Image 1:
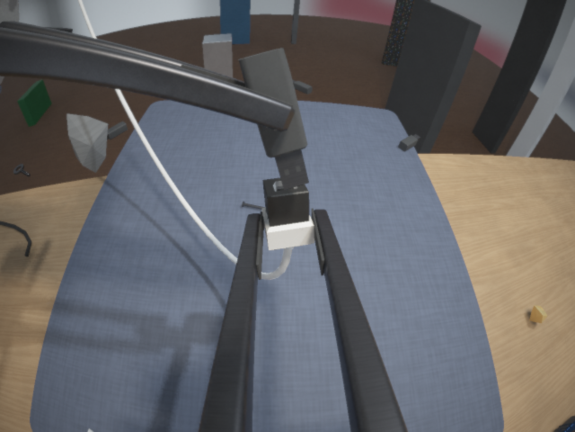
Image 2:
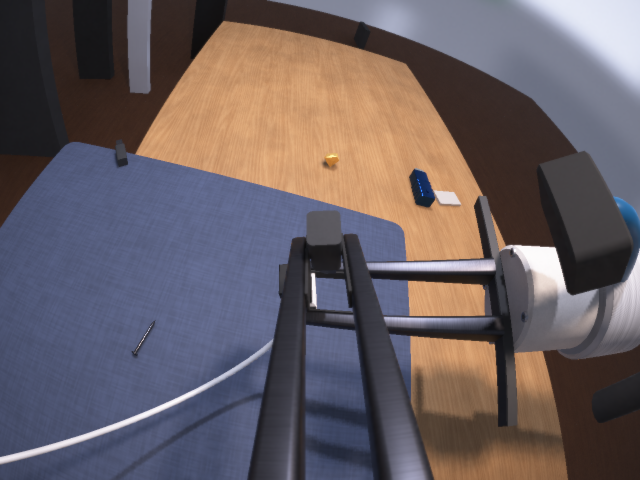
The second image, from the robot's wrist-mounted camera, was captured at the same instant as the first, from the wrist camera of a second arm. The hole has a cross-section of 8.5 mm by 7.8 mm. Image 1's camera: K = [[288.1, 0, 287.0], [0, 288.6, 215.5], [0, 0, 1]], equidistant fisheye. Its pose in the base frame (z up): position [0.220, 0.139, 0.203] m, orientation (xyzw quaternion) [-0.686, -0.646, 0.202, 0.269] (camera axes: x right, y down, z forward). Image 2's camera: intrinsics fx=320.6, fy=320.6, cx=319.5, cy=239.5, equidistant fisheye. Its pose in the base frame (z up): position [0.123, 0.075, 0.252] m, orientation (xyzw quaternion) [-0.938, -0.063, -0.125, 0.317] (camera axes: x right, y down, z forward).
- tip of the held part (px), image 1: [294, 181]
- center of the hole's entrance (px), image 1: [284, 185]
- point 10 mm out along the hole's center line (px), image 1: [283, 160]
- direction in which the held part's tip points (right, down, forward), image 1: [0.24, 0.80, 0.55]
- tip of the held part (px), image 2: [326, 265]
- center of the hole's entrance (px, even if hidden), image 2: [294, 277]
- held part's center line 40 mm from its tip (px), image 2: [323, 228]
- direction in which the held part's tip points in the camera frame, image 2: [0.05, 0.37, 0.93]
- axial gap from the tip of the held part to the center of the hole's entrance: 8.5 mm
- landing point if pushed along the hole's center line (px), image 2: [327, 273]
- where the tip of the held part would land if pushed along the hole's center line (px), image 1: [295, 204]

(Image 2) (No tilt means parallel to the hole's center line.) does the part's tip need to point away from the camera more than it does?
no

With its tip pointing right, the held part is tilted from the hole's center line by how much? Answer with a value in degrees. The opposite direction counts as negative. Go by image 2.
2

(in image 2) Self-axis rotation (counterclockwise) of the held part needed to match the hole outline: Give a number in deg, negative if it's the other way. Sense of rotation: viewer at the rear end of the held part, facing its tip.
2

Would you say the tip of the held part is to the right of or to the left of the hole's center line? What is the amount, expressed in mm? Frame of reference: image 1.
right, 3.5 mm

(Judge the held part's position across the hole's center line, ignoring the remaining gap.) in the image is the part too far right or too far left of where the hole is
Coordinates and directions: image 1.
too far right
